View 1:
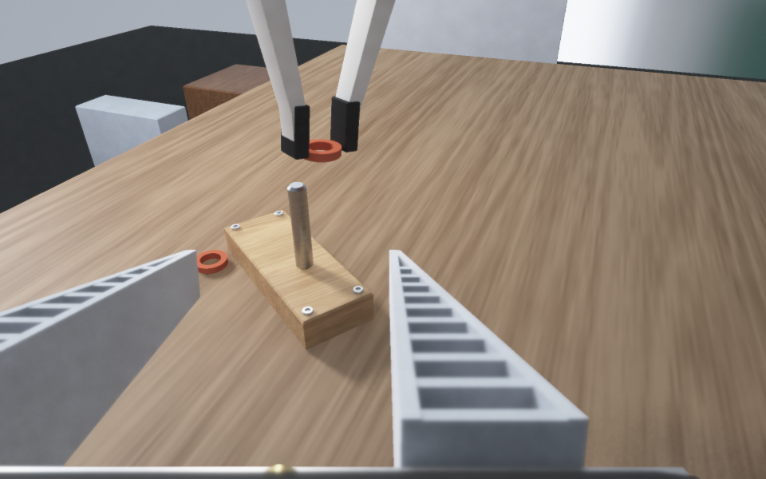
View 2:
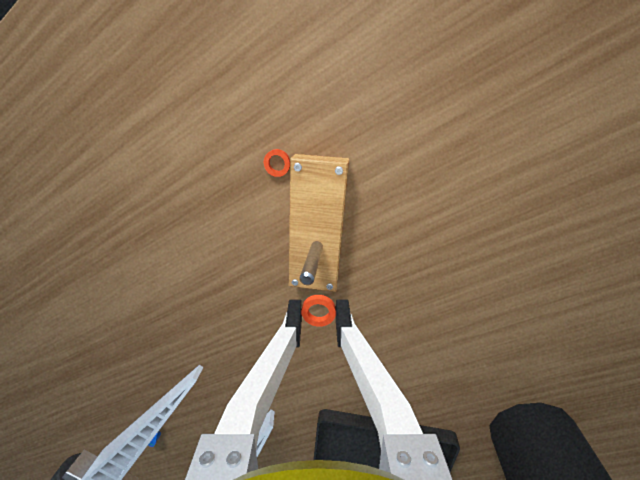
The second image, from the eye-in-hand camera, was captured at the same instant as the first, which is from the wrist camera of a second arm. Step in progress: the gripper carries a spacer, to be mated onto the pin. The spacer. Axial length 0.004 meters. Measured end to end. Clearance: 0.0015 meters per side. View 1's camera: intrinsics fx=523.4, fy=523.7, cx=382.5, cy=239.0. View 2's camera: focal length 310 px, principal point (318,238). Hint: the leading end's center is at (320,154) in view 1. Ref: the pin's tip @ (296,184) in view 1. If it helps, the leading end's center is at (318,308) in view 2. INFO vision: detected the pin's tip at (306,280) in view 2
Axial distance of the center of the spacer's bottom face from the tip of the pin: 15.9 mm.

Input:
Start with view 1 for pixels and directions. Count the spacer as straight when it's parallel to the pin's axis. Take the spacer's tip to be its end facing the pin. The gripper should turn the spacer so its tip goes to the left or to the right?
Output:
So the tip goes to the right.

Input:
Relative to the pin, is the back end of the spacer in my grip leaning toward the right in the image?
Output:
Yes

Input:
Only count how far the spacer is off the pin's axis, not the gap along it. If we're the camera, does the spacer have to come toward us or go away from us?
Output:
away from us

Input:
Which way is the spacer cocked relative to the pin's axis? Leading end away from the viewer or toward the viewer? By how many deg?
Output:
toward, 2°
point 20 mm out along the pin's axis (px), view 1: (292,146)
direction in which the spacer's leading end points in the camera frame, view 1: [-0.05, 0.86, 0.50]
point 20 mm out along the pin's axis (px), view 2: (300,299)
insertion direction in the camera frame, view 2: [0.13, -0.42, 0.90]
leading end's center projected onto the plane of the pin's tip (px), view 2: (322,292)
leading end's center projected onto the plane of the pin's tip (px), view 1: (323,185)

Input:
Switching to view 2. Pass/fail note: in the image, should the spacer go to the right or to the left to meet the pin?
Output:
To the left

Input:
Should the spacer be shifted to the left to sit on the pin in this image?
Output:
Yes
